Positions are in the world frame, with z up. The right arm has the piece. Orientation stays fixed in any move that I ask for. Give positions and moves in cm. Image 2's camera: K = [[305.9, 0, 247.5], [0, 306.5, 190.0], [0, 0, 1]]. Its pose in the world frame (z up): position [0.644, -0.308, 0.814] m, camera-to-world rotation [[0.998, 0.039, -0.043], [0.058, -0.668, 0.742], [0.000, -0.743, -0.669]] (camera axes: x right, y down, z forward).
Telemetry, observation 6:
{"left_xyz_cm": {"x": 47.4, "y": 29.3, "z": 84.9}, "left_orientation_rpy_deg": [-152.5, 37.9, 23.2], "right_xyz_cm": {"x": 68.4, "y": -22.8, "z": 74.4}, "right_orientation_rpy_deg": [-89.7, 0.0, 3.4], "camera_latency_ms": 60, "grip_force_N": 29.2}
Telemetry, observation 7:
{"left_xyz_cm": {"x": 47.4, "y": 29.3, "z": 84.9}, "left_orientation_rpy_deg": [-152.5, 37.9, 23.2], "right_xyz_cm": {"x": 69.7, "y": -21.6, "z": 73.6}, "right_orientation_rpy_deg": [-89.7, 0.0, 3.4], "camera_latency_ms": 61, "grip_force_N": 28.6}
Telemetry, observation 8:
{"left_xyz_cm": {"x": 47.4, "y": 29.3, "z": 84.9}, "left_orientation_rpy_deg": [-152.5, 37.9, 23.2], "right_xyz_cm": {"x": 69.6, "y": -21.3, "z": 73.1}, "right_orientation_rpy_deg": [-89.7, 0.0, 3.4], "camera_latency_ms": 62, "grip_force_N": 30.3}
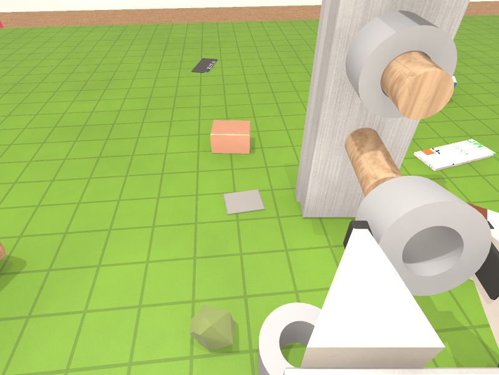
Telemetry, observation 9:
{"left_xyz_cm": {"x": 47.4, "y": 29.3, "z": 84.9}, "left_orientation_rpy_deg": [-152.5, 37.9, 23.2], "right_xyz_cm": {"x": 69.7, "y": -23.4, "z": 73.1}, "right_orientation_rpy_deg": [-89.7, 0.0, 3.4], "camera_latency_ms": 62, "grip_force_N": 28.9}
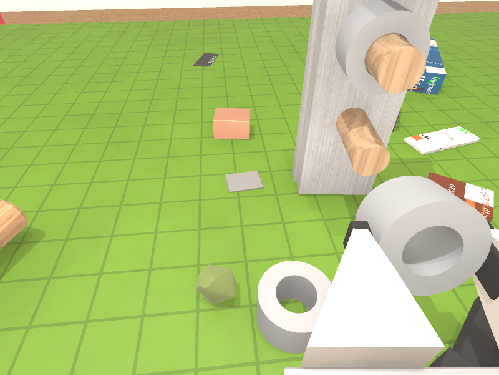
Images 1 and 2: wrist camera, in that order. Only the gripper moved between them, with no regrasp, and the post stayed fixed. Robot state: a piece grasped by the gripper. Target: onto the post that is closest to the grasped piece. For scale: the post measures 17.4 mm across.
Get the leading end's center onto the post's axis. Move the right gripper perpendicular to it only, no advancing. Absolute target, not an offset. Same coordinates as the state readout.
{"x": 69.8, "y": -23.4, "z": 72.8}

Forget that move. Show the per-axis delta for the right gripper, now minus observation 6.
{"x": 1.3, "y": -0.6, "z": -1.3}

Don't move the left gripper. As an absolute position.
{"x": 47.4, "y": 29.3, "z": 84.9}
